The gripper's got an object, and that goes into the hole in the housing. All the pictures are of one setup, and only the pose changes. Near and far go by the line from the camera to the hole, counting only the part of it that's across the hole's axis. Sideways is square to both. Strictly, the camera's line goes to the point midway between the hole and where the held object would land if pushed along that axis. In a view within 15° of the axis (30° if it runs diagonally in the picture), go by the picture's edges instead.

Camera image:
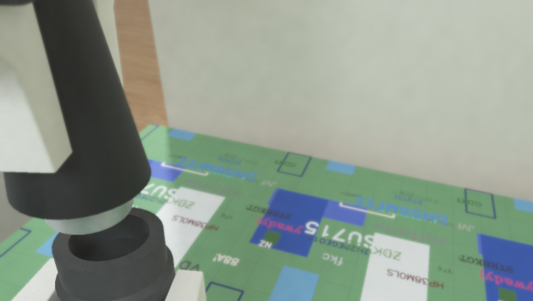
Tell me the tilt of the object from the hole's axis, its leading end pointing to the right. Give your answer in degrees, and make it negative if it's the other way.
1.1

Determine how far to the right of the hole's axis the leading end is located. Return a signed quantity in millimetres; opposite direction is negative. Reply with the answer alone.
-2.8

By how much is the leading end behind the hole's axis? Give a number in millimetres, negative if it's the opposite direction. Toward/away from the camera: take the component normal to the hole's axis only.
-2.9

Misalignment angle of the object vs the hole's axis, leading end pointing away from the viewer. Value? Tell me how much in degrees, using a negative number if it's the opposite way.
3.0

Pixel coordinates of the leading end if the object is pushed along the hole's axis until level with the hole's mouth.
(99, 245)

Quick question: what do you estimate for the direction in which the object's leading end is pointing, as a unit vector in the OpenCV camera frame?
[-0.08, 0.84, 0.54]

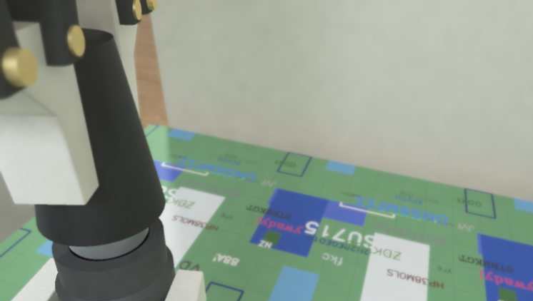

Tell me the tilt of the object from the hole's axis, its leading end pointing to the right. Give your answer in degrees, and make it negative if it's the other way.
0.2

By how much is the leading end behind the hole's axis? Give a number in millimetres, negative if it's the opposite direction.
-0.1

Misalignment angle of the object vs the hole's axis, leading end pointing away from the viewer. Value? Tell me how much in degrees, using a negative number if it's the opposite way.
1.0

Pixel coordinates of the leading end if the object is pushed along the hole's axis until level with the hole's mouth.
(110, 236)

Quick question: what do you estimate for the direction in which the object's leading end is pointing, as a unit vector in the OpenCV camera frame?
[-0.08, 0.86, 0.50]

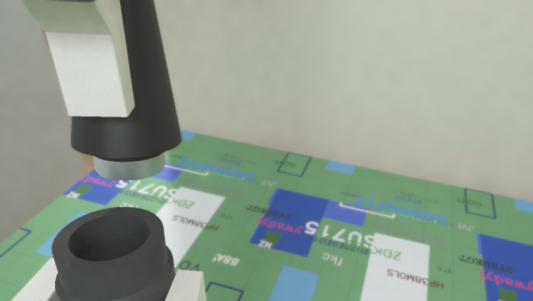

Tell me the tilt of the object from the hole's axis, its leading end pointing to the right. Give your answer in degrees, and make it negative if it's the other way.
-3.7

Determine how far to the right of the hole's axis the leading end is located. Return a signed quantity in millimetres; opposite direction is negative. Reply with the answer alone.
7.9

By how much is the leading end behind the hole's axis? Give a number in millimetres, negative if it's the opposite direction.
18.0

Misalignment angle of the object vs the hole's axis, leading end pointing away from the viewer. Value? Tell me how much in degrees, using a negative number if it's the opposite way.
-5.8

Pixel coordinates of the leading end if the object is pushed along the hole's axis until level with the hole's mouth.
(135, 193)

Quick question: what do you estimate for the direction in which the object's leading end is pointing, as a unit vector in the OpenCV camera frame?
[-0.08, 0.92, 0.38]

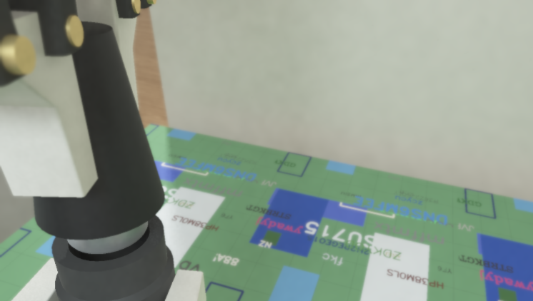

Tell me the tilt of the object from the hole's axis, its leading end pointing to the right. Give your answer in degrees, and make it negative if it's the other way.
0.0

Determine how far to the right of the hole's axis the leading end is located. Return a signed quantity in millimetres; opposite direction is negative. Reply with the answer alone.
0.0

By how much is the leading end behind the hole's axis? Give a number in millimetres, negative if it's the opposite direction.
0.0

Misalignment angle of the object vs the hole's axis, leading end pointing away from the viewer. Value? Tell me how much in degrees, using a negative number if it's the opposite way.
0.0

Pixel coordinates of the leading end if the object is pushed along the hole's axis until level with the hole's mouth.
(110, 235)

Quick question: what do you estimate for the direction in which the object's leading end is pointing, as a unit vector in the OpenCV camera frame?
[-0.07, 0.87, 0.49]

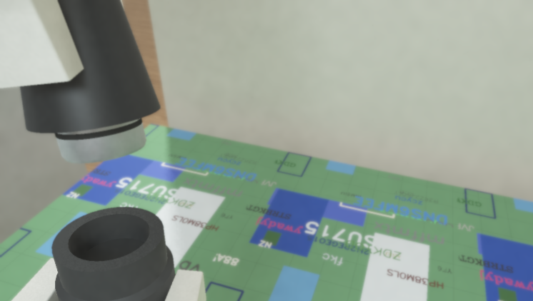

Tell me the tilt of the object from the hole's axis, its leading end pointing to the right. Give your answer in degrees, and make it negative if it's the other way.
3.7

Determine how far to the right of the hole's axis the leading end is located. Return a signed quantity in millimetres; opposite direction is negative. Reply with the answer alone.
2.8

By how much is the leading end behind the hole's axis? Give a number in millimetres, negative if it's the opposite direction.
4.5

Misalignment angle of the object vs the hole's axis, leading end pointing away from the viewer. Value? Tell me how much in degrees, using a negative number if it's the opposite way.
-10.9

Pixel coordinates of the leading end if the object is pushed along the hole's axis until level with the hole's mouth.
(120, 223)

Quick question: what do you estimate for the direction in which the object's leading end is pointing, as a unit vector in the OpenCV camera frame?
[0.08, 0.93, 0.37]

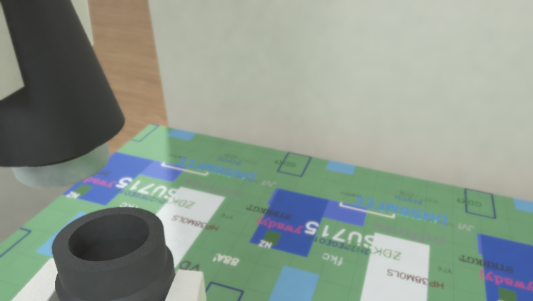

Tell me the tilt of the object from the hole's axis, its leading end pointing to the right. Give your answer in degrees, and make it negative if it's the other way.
5.4

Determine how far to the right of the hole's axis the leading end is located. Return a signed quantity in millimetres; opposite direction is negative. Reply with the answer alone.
-5.7

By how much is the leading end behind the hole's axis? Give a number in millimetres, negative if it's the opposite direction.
-0.6

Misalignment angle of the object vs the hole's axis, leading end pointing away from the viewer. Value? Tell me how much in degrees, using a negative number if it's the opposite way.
1.2

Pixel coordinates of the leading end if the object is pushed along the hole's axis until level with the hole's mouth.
(85, 243)

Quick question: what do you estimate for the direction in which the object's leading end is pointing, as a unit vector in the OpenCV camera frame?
[0.00, 0.84, 0.55]

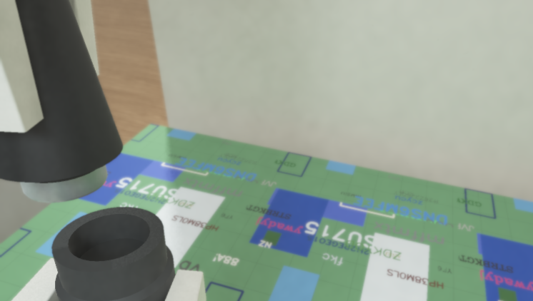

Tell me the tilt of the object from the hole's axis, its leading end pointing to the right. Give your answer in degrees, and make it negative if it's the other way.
0.7

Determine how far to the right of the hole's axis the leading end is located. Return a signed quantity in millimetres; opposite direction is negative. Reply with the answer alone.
-6.6

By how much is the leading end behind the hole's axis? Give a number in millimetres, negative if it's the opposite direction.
9.5

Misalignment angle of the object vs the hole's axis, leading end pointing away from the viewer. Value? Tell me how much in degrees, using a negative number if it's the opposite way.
-1.8

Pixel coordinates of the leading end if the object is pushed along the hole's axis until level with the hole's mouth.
(77, 221)

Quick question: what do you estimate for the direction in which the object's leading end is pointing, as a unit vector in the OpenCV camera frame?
[-0.04, 0.88, 0.47]

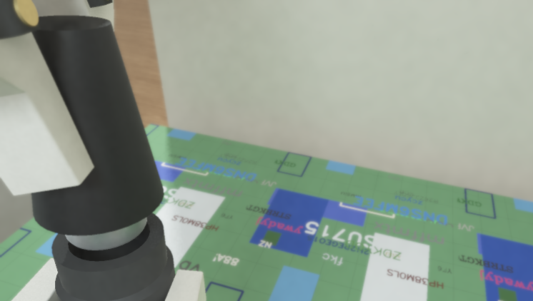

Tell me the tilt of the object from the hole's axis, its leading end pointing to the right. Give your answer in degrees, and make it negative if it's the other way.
0.0

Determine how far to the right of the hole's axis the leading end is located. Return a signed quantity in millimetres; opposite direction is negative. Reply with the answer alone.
-0.1

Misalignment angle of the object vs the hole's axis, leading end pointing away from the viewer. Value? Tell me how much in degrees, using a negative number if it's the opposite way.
-0.1

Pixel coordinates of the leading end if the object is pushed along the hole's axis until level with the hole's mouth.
(109, 235)

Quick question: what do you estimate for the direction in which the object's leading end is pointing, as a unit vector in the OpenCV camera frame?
[-0.07, 0.87, 0.49]
